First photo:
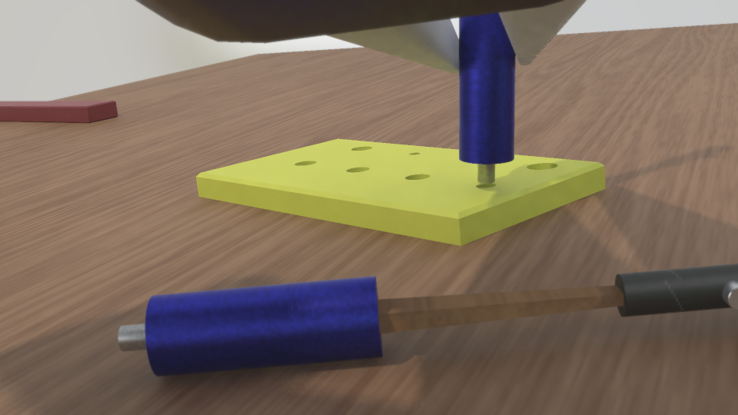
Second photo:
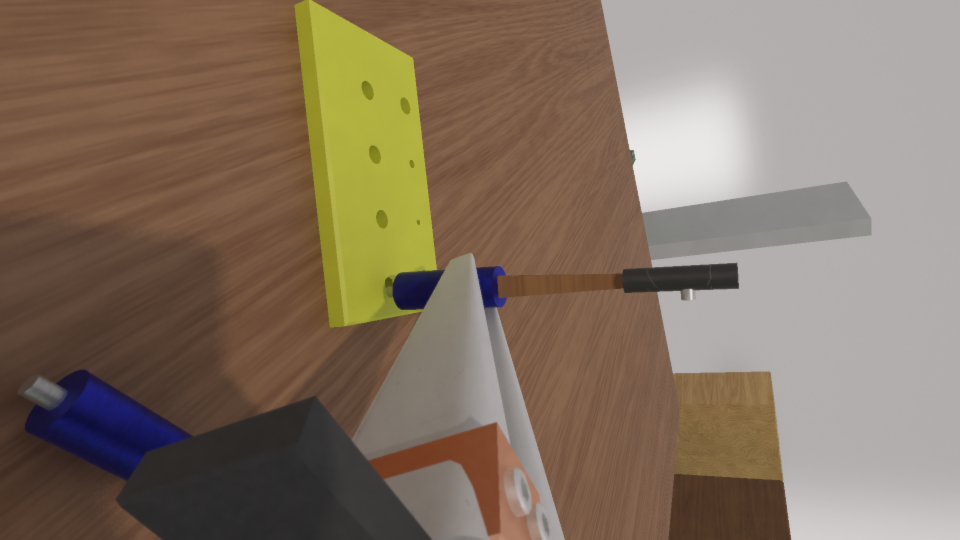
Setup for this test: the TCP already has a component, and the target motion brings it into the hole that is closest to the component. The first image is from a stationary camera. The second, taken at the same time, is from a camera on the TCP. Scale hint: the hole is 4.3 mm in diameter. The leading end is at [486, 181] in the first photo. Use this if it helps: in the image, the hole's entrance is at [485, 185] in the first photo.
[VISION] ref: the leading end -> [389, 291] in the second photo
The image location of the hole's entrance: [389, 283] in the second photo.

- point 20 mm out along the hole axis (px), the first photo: [480, 94]
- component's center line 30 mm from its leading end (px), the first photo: [487, 40]
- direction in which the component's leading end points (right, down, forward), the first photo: [0.02, 0.97, 0.25]
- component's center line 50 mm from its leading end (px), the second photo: [542, 284]
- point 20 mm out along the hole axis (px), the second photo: [443, 277]
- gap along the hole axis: 1.7 mm
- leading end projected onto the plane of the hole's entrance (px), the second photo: [385, 292]
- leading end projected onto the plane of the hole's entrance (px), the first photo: [486, 189]

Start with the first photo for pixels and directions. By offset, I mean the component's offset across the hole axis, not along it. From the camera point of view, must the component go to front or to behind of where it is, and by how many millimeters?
To behind, 3.6 mm

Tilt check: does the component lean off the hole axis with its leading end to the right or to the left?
left

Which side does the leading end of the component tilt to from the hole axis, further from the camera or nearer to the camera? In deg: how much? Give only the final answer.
further, 0.1°

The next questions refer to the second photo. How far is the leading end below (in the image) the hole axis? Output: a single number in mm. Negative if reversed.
2.4
